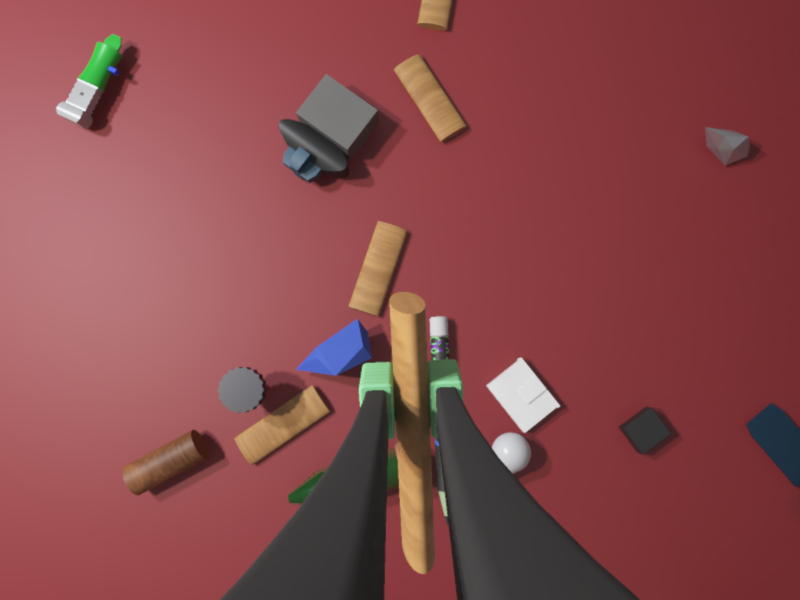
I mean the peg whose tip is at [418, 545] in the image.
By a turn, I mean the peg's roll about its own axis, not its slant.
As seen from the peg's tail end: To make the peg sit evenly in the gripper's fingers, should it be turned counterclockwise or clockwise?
clockwise
